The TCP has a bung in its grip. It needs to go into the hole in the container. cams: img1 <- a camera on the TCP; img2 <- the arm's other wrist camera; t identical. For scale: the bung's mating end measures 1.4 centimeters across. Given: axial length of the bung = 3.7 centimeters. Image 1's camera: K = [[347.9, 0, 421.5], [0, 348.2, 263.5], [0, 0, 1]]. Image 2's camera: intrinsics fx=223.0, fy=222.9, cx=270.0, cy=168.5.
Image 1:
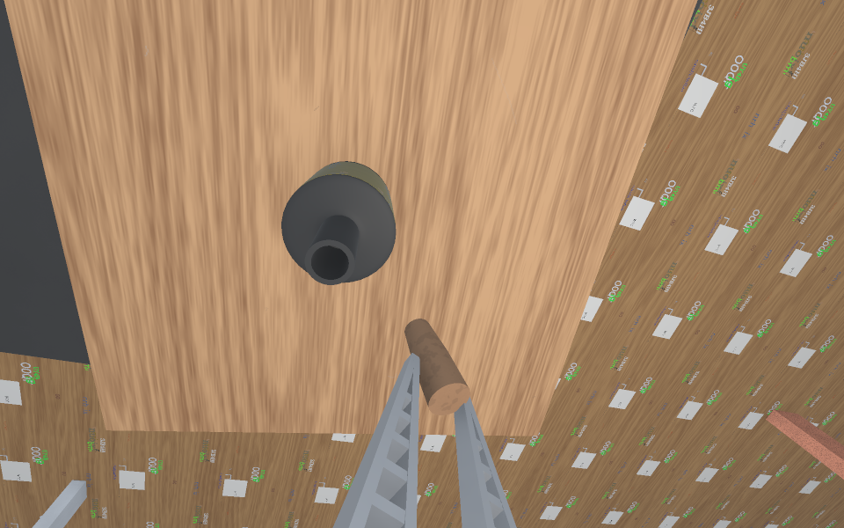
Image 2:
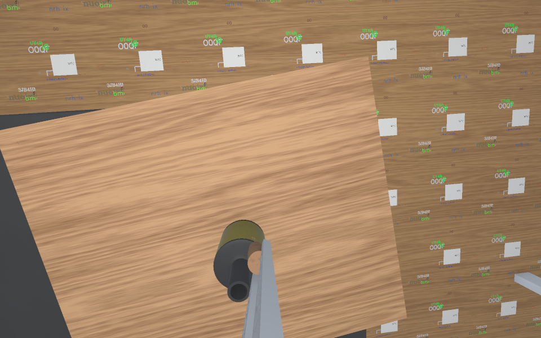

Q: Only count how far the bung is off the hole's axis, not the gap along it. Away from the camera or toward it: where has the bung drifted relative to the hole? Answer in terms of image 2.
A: Toward it
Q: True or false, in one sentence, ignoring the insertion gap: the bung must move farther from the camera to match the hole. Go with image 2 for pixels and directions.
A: True, it must move farther from the camera.
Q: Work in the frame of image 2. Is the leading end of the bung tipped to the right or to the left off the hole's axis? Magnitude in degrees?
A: Left, 2°
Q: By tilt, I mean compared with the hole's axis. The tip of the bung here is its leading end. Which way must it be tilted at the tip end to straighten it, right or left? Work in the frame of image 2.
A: right
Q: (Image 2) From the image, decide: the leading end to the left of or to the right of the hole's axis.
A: Right
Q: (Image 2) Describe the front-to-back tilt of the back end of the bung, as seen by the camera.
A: Leaning toward the camera
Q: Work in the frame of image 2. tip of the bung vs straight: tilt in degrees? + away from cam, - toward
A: +13°
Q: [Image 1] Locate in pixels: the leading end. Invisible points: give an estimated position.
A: (417, 329)
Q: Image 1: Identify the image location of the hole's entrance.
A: (330, 263)
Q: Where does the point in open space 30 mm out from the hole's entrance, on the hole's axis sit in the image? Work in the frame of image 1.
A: (318, 298)
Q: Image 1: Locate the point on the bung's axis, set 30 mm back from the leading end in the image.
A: (442, 383)
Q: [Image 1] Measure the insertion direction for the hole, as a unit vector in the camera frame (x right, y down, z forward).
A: [-0.12, -0.38, 0.92]
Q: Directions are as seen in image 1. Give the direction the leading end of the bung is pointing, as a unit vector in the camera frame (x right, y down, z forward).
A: [-0.30, -0.48, 0.83]
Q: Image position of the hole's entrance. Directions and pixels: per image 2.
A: (238, 291)
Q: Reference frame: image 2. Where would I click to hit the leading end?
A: (255, 248)
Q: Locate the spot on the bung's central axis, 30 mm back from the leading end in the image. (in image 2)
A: (258, 259)
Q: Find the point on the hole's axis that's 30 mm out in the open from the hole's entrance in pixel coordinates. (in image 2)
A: (236, 319)
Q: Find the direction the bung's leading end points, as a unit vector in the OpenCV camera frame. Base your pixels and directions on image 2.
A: [-0.13, 0.10, 0.99]
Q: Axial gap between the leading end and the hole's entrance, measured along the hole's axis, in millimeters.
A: 7 mm
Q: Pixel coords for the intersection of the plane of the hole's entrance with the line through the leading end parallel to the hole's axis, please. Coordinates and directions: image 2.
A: (255, 244)
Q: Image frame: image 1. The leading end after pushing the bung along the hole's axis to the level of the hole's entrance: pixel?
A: (415, 320)
